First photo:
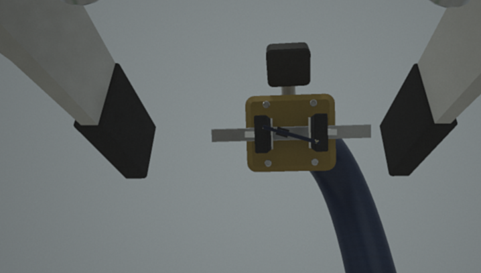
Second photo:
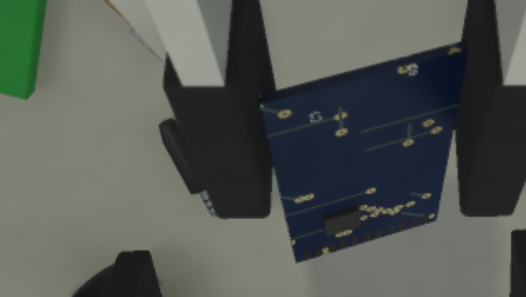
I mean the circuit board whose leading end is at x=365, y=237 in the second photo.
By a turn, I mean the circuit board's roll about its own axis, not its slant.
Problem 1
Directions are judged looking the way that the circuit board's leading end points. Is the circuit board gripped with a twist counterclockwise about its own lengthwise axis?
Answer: yes
